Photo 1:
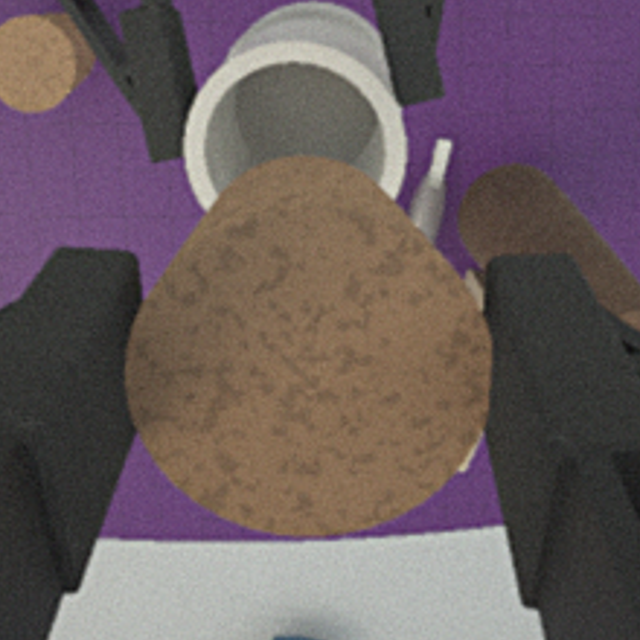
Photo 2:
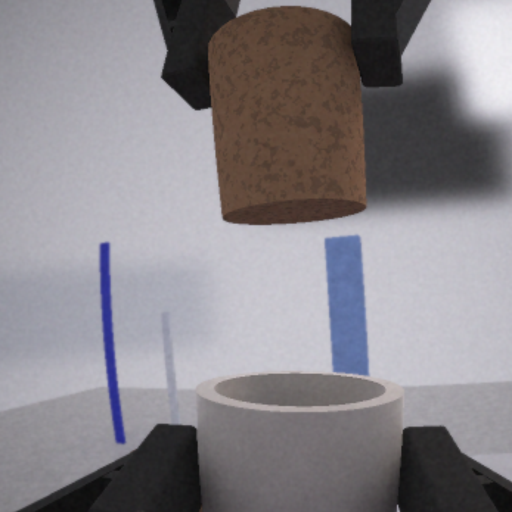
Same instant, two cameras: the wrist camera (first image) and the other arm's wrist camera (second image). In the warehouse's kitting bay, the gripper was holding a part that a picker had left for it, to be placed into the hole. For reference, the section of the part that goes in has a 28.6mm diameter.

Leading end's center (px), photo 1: (304, 262)
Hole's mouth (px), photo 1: (294, 152)
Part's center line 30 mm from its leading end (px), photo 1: (309, 360)
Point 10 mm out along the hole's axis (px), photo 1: (289, 169)
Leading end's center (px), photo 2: (294, 213)
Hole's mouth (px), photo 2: (300, 386)
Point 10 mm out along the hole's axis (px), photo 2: (300, 327)
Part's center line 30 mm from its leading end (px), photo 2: (284, 71)
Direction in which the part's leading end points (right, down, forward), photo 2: [0.08, 0.99, 0.12]
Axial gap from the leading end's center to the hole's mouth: 31 mm
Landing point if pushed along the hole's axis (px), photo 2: (291, 379)
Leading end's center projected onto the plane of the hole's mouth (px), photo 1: (315, 189)
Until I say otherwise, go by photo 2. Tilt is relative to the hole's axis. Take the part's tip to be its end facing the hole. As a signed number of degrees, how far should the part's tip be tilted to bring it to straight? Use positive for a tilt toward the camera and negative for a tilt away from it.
+4°
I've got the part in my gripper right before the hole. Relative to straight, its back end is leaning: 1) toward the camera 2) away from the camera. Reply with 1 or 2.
1
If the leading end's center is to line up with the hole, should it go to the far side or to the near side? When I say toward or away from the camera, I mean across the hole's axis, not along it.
Near side
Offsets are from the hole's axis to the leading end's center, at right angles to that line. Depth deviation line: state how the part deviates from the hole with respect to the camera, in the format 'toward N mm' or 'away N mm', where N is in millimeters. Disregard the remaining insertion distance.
away 7 mm
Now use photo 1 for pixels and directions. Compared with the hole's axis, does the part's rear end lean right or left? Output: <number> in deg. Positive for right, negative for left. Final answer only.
3
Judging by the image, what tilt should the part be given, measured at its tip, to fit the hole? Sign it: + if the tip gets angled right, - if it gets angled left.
3°
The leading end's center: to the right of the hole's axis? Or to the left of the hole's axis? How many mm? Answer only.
Right, 4 mm
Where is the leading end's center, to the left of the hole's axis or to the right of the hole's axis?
Right
